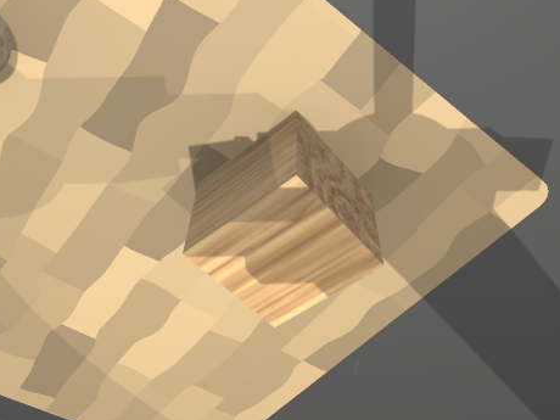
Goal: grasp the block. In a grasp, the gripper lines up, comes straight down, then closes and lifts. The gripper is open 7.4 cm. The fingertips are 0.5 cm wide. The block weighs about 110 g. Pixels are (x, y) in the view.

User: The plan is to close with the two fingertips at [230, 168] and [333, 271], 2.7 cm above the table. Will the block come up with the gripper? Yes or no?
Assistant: Yes
